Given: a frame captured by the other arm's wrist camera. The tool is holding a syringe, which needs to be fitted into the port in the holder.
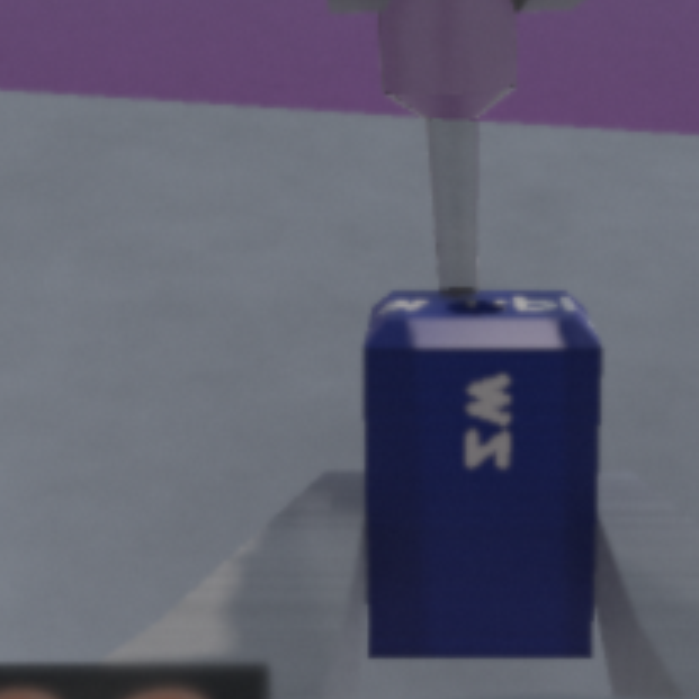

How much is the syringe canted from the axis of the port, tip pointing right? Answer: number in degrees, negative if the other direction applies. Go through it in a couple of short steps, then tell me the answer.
Tip at (459, 291)
20 mm back along its center line: (450, 101)
If it were straight, that would be at (459, 100)
The difference has a component of 9.2 px left
At about 9.79 px/mm, that's 9.2 / 9.79 = 0.9 mm
Its tail end leans asin(0.9 / 20) = 3° that way, so its tip points right
Answer: +3

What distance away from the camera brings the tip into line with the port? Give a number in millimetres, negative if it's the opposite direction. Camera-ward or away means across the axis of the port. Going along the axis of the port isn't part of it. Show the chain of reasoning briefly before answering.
Tip at (459, 291), port at (475, 307)
Gap along the axis ≈ 0.7 mm
Pushed straight in, it lands at (459, 298)
Its miss has a component of 9.5 px farther from the camera
Scale that way ≈ 2.2 px/mm
Offset = 9.5 / 2.2 = 4.3 mm
Answer: -4.3

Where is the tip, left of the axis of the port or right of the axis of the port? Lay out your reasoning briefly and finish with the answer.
Tip at (459, 291), port at (475, 307)
Gap along the axis ≈ 0.7 mm
Pushed straight in, it lands at (459, 298)
Its miss has a component of 16.7 px left
Scale that way ≈ 9.52 px/mm
Offset = 16.7 / 9.52 = 1.8 mm
Answer: Left

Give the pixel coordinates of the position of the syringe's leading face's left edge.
(439, 292)

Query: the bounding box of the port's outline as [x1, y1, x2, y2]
[445, 300, 505, 314]

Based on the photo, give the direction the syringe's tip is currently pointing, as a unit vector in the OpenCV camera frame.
[0.05, 0.96, 0.28]
